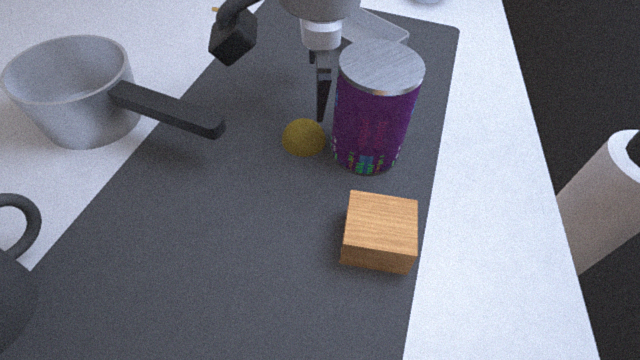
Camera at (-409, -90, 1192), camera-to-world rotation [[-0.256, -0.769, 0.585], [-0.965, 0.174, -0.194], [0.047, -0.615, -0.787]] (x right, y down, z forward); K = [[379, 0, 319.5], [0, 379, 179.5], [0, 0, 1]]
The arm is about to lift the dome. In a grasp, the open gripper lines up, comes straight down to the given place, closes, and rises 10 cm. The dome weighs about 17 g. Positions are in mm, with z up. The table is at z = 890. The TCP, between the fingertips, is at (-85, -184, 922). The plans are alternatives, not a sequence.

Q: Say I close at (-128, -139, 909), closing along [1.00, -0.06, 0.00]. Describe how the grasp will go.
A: The fingers miss it, and close on air.

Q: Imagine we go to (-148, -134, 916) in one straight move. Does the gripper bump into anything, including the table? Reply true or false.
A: false

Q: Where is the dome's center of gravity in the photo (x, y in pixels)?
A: (303, 134)
